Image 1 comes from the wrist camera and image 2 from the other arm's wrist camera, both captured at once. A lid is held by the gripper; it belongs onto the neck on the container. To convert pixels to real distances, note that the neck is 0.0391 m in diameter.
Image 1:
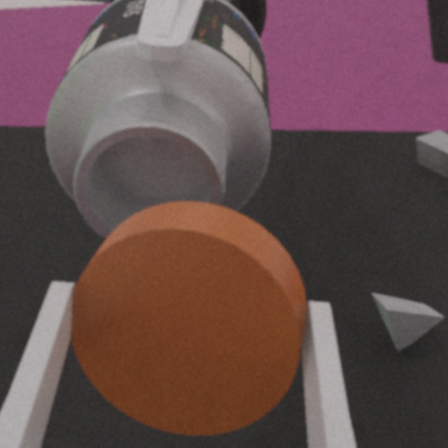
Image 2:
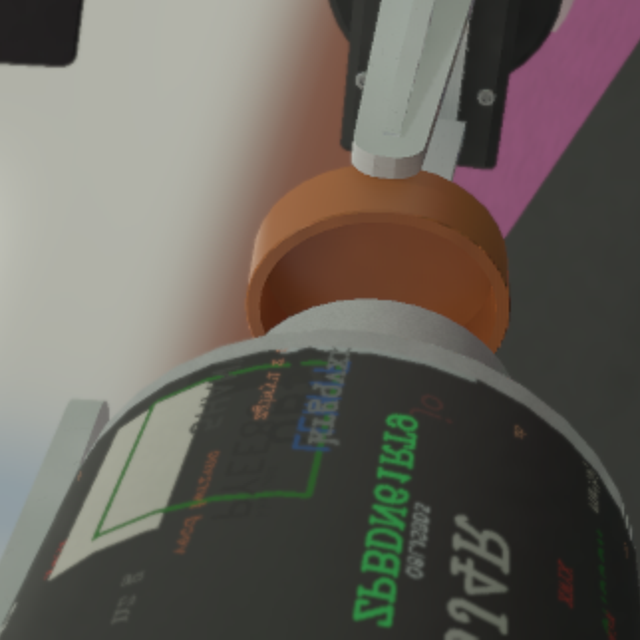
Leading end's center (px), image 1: (197, 301)
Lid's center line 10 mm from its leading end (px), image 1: (185, 329)
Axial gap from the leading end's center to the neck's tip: 47.5 mm
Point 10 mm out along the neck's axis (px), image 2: (384, 376)
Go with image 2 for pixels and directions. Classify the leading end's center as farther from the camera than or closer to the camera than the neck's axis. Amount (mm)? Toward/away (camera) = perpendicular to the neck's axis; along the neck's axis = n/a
15.2 mm farther
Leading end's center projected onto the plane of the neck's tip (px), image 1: (207, 183)
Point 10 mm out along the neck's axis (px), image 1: (144, 212)
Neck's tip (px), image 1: (148, 191)
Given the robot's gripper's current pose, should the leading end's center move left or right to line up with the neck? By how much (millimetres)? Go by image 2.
2.8 mm right
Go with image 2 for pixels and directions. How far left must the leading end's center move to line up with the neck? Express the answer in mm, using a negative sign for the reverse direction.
-2.8
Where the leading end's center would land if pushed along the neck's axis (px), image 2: (339, 506)
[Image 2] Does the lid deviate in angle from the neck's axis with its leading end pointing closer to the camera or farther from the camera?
Farther
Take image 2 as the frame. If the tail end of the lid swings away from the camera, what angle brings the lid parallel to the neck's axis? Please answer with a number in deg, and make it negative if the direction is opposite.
+10
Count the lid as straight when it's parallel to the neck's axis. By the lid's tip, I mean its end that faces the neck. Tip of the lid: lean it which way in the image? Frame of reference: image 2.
Left
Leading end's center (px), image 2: (378, 313)
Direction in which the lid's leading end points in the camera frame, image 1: [0.14, -0.28, 0.95]
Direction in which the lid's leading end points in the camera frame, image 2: [0.02, 0.55, -0.83]
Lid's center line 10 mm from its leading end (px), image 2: (380, 273)
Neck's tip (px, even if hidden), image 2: (376, 421)
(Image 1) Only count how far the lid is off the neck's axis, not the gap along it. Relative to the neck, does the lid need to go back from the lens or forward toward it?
Back from the lens, 4.6 mm.
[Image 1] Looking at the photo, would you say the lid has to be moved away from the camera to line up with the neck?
Yes
